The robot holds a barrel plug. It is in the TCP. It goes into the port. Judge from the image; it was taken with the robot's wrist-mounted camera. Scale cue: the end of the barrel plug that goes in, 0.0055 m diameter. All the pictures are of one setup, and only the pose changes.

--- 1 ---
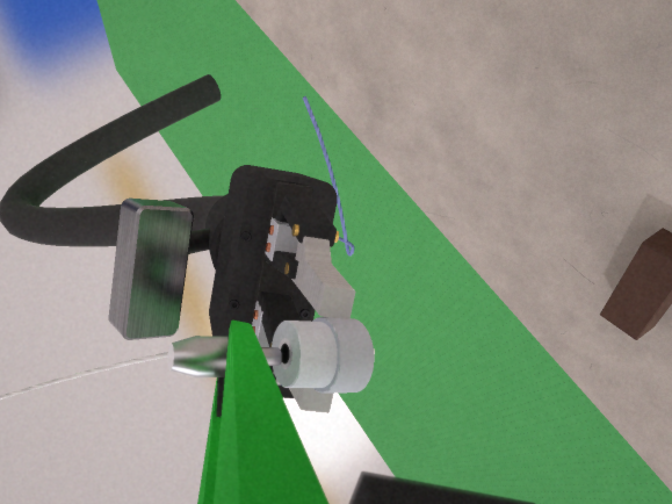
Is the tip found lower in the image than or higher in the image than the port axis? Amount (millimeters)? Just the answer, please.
Lower, 0.8 mm

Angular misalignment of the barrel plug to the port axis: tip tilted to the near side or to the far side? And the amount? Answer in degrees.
Near side, 2°

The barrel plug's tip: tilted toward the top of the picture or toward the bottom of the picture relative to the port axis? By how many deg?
Up, 1°

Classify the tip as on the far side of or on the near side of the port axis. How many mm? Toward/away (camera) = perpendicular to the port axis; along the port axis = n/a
Far side, 2.8 mm
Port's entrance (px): (285, 353)
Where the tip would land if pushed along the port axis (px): (280, 356)
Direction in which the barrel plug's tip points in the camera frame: [0.94, 0.07, 0.33]

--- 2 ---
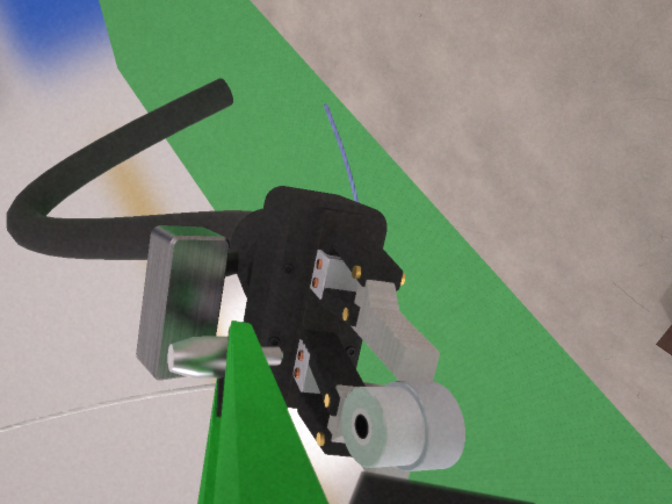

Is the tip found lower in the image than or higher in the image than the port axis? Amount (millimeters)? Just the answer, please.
Higher, 19.3 mm

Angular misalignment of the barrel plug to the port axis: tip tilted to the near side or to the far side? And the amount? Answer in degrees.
Near side, 2°

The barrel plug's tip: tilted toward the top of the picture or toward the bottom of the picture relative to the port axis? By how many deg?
Up, 2°

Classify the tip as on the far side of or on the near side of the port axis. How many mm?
Far side, 23.9 mm
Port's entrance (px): (361, 426)
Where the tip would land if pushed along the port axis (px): (312, 356)
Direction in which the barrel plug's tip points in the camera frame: [0.94, 0.06, 0.33]

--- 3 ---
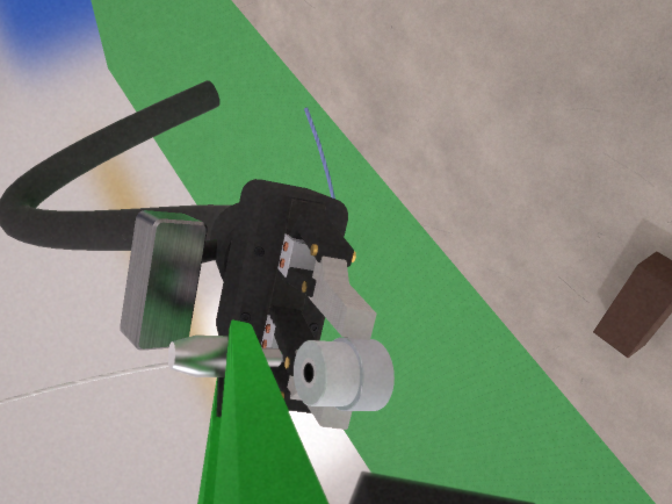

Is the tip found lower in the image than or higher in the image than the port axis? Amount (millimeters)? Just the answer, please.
Higher, 4.3 mm

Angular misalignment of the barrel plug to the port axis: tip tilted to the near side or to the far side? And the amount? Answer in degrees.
Near side, 2°

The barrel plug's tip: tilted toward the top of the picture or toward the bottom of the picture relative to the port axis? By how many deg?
Up, 1°
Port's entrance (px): (308, 372)
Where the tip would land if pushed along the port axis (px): (309, 358)
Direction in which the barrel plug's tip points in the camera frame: [0.93, 0.10, 0.36]

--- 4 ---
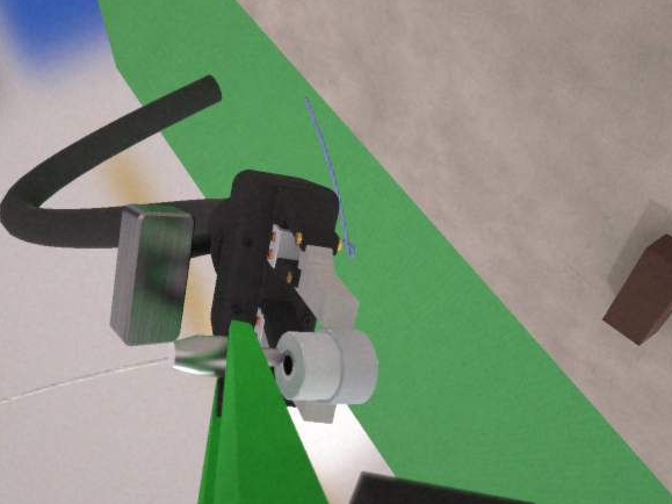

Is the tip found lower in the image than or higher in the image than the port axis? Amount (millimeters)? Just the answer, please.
Higher, 2.3 mm

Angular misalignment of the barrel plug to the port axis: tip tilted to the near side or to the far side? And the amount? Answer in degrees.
0°

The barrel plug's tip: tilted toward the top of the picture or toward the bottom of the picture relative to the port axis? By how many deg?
0°

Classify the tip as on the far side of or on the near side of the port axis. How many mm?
Far side, 3.7 mm
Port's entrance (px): (288, 365)
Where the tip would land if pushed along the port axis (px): (282, 357)
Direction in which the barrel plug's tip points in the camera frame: [0.93, 0.10, 0.36]

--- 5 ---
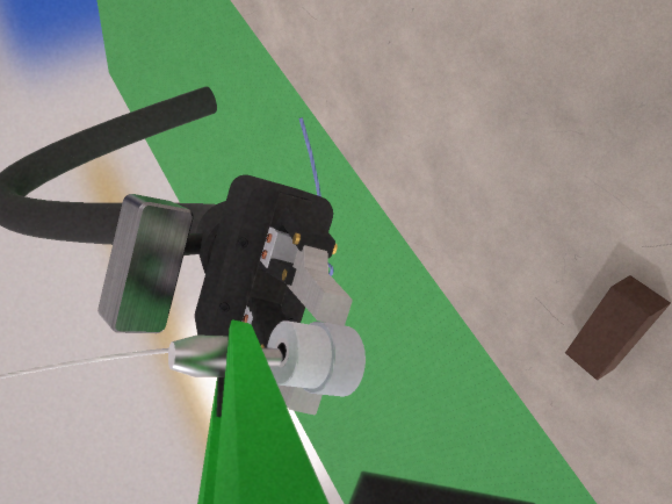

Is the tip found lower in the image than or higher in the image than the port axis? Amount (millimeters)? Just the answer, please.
Lower, 1.6 mm

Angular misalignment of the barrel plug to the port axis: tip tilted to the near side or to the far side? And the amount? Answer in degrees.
Near side, 4°

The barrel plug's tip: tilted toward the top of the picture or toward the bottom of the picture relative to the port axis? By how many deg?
Up, 6°

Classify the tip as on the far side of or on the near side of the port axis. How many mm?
Near side, 3.2 mm
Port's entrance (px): (281, 352)
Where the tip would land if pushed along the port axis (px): (286, 358)
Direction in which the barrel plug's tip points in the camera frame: [0.93, 0.10, 0.36]

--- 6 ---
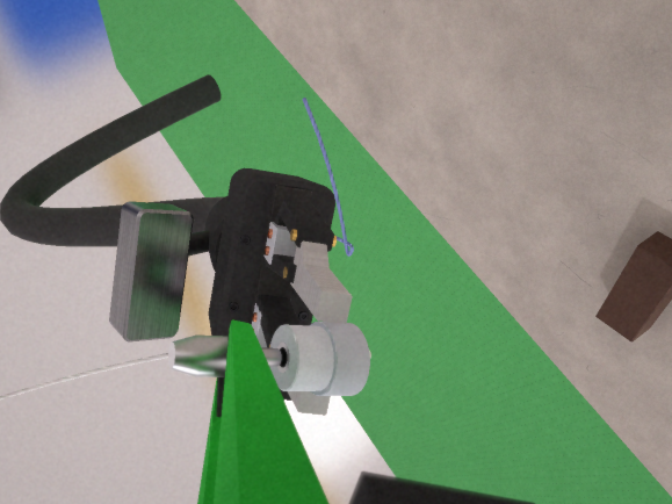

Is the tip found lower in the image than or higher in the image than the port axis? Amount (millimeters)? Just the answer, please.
0.0 mm

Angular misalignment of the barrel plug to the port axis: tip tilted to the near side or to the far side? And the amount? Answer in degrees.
0°

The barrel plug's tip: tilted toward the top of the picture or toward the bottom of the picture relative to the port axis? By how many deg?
0°

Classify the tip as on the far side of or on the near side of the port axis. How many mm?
0.0 mm
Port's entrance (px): (282, 357)
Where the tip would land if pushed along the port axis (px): (282, 357)
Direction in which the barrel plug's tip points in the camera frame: [0.93, 0.10, 0.36]
